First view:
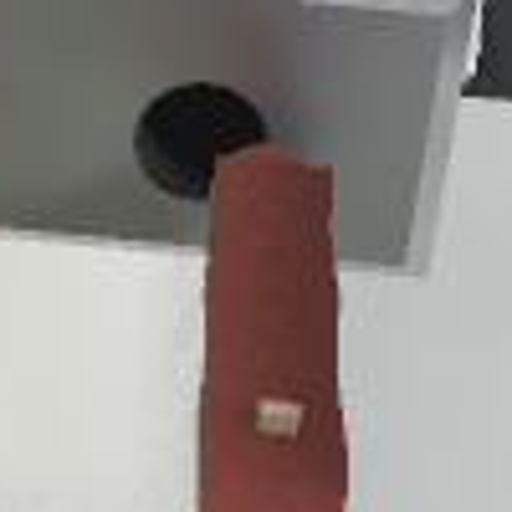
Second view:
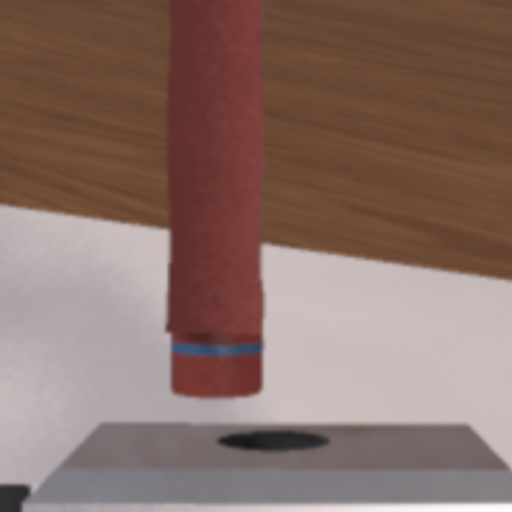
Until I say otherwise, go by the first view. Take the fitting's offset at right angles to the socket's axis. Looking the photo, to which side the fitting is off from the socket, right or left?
Right

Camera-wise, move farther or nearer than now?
Nearer

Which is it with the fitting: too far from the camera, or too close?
Too far from the camera, 1.5 mm.

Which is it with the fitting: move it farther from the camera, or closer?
Move it closer to the camera, 1.5 mm.
